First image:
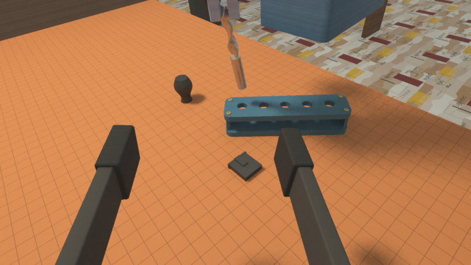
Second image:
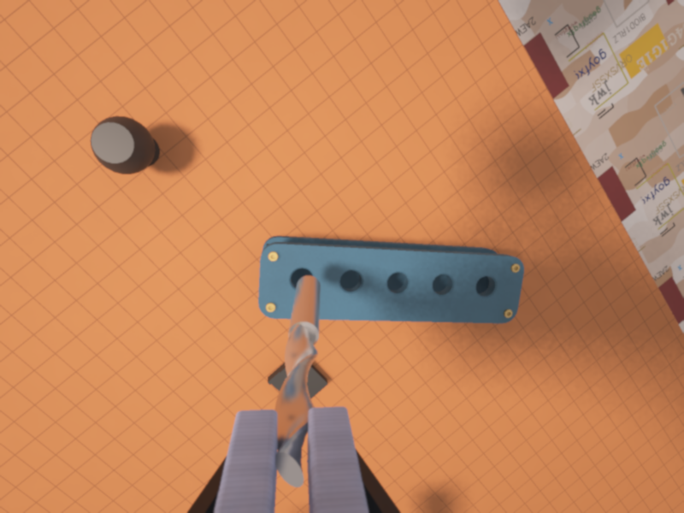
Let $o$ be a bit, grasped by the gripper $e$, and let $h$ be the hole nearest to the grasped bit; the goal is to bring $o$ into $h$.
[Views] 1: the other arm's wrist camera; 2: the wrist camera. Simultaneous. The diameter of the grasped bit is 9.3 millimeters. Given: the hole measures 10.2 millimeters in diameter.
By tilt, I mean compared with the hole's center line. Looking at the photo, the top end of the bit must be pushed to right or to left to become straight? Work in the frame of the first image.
right
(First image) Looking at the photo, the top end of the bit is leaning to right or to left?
left
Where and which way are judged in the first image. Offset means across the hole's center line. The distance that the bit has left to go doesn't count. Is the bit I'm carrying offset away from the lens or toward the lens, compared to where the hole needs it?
It's offset away from the lens.
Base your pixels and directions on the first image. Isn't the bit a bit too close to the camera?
No
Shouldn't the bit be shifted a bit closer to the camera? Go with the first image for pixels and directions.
Yes
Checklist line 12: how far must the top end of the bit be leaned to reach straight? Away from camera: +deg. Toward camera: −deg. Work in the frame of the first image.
9°
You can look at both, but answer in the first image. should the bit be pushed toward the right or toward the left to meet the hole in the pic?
toward the left
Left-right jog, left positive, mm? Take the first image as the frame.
1.3 mm
